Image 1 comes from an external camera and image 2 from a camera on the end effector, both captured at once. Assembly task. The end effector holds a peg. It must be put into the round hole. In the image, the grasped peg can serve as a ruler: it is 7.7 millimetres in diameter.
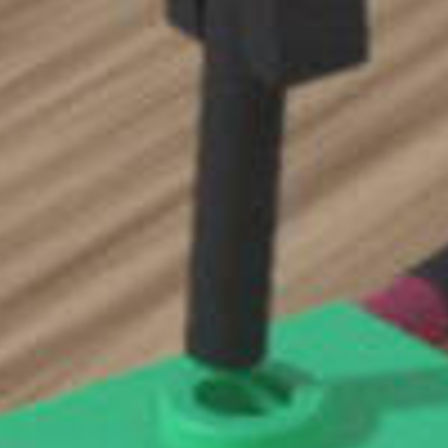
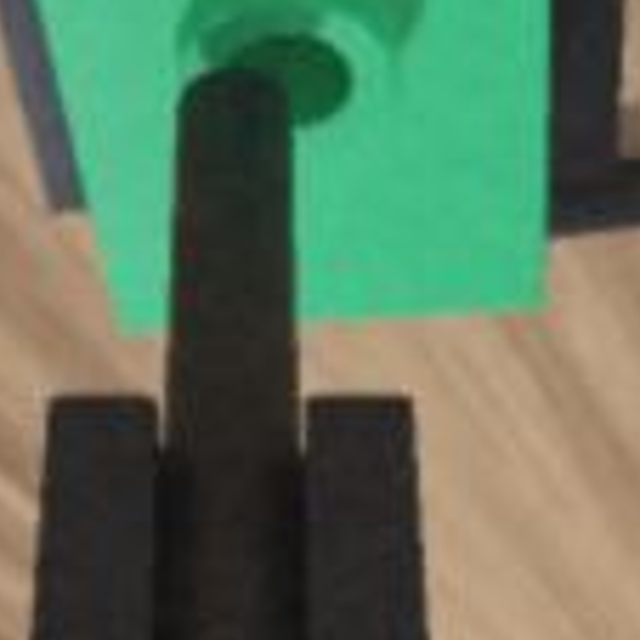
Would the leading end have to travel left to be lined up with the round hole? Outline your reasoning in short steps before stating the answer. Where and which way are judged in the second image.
Leading end at [234, 105], round hole at [287, 83]
Gap along the axis ≈ 2.2 mm
Pushed straight in, it lands at [234, 81]
Its miss has a component of 53.3 px left
Scale that way ≈ 15.0 px/mm
Offset = 53.3 / 15.0 = 3.6 mm
So: no
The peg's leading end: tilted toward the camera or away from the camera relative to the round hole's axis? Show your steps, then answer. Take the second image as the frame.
If it were straight, the peg would be seen about 47° from end-on
It's seen about 41° from end-on
Its rear end leans 47 - 41 = 6° toward the camera, so its leading end points away from the camera
So: away
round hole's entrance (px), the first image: [244, 393]
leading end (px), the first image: [225, 356]
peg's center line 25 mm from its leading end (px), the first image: [243, 94]
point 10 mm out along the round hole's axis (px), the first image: [243, 292]
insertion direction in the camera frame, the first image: [0.02, 0.91, 0.40]
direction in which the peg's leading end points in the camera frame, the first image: [-0.06, 0.93, 0.36]
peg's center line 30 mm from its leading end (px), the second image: [231, 472]
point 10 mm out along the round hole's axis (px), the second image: [290, 197]
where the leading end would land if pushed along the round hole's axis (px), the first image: [225, 378]
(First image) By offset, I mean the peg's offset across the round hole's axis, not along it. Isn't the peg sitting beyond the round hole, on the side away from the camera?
Yes
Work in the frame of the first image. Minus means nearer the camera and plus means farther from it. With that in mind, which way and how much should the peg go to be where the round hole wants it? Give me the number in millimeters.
-3.1 mm
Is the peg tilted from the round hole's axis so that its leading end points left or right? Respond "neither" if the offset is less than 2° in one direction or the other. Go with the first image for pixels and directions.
left
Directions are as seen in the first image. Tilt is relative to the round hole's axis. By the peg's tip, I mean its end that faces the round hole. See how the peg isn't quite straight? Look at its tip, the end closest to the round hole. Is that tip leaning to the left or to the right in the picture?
Left
